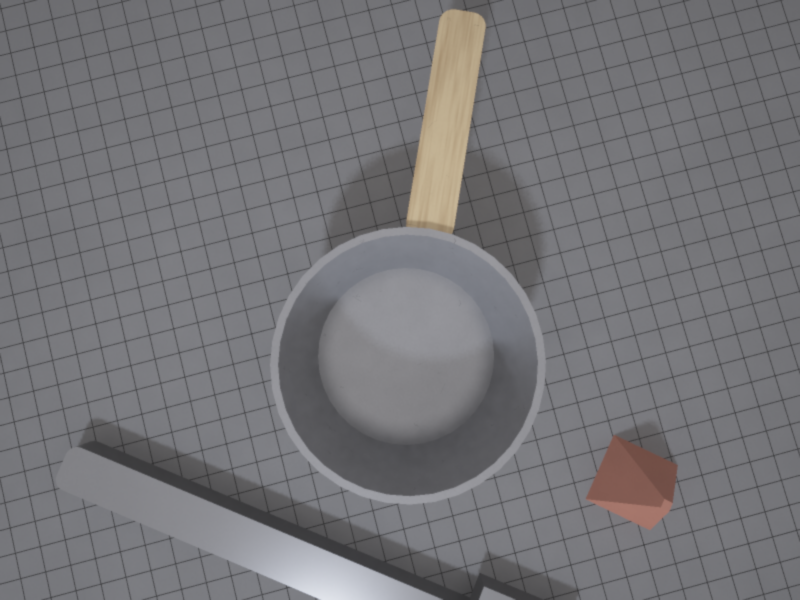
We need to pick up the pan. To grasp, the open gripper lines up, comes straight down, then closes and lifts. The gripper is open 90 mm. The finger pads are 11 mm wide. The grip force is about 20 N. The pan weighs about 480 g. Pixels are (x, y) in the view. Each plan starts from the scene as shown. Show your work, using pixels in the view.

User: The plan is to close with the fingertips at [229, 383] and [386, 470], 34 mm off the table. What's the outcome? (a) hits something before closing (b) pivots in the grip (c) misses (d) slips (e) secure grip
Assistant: Way in: a finger hits the pan at [379, 500].
Answer: a

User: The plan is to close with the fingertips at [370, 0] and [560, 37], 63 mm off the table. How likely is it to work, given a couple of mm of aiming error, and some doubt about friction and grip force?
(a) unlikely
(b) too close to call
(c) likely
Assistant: Way in: clear.
Between the pads: nothing. They close 4 mm short of it.
Answer: a
